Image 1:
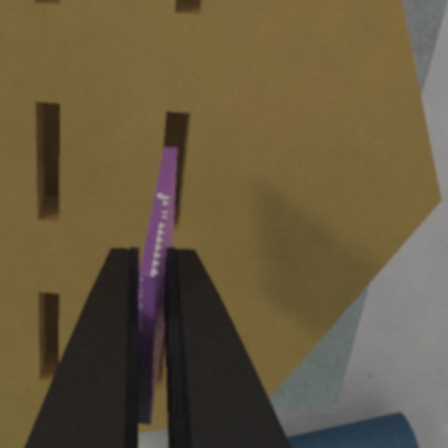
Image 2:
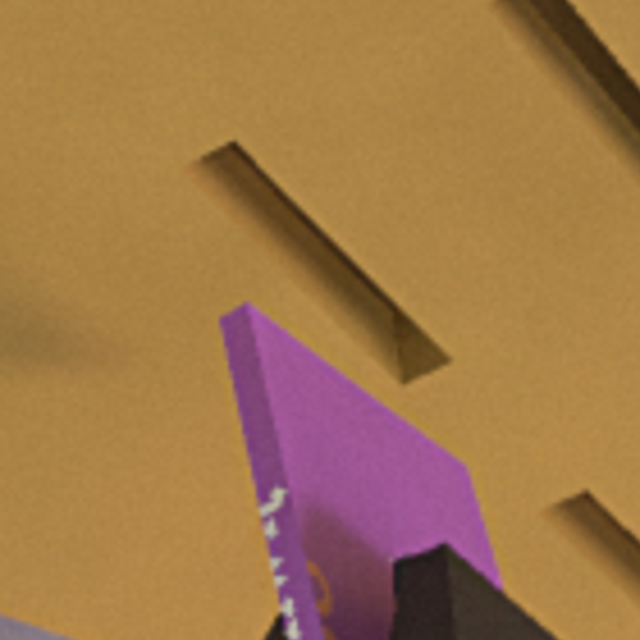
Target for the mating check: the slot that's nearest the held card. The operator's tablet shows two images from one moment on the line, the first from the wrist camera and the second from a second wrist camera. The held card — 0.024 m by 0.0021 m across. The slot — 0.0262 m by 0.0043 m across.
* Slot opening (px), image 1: (172, 174)
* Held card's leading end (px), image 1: (167, 210)
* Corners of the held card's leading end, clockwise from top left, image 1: (164, 146), (177, 147), (171, 270), (159, 269)
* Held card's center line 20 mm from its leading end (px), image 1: (155, 290)
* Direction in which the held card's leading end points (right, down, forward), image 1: [0.12, -0.36, 0.93]
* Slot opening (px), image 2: (322, 270)
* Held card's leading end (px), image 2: (348, 394)
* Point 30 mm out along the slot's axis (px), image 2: (356, 634)
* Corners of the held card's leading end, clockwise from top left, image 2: (218, 316), (246, 299), (466, 463), (440, 478)
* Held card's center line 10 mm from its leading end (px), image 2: (380, 518)
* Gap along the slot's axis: 11.2 mm
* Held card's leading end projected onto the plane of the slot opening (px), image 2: (336, 270)
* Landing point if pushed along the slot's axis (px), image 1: (168, 171)

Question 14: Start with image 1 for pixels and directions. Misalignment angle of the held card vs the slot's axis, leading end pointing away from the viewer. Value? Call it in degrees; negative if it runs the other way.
5.8

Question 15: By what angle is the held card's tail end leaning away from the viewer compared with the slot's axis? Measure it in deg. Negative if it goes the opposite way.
-5.8

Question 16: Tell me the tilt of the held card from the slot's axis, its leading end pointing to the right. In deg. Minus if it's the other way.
4.2

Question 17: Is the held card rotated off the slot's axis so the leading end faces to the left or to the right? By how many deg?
4.2° right

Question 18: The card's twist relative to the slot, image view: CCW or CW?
CCW

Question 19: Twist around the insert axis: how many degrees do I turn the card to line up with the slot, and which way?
2.4°, clockwise

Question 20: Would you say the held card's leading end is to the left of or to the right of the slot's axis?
Left

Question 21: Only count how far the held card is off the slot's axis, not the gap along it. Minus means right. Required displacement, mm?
-0.7 mm

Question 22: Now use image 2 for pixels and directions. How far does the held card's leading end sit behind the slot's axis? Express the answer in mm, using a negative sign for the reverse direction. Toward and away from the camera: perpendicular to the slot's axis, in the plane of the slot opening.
0.1
